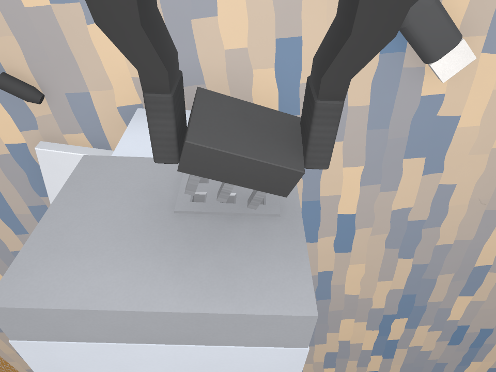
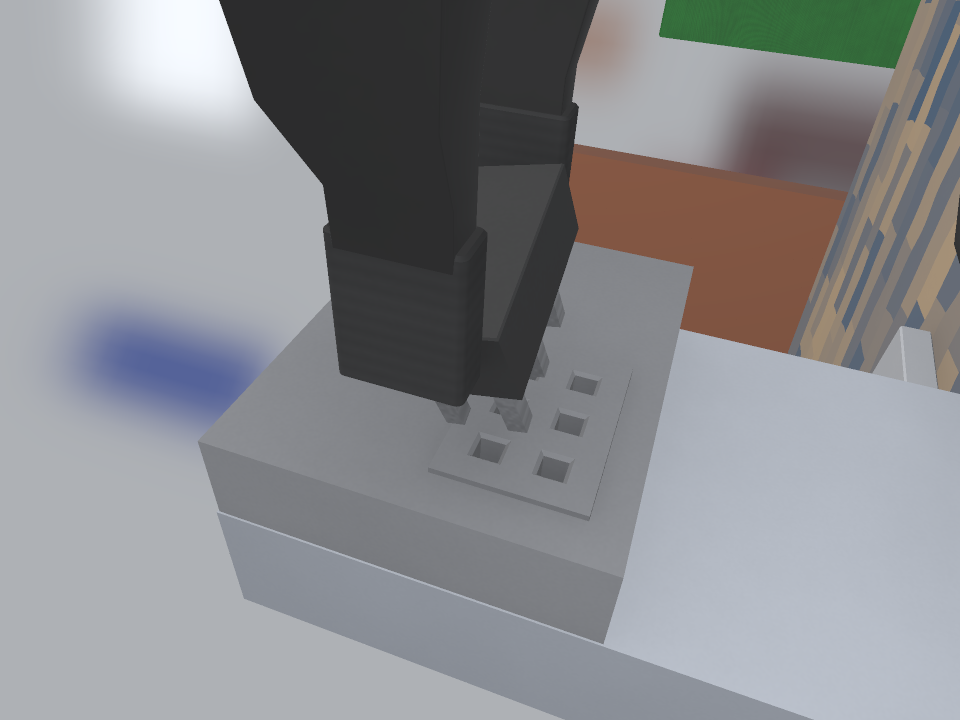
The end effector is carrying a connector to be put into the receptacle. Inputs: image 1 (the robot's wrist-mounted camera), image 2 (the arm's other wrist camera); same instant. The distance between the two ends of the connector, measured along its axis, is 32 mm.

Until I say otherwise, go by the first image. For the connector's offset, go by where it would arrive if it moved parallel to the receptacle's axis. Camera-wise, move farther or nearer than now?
Farther

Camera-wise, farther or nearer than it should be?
Nearer

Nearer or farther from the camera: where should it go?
farther

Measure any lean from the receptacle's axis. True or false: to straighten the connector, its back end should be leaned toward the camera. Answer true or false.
false

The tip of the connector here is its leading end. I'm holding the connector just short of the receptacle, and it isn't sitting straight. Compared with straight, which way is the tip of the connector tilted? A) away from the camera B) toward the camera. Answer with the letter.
A

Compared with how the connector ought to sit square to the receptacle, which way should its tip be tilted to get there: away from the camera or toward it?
Toward it

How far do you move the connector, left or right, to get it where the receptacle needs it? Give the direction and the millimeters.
2 mm right

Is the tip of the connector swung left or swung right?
It's swung left.
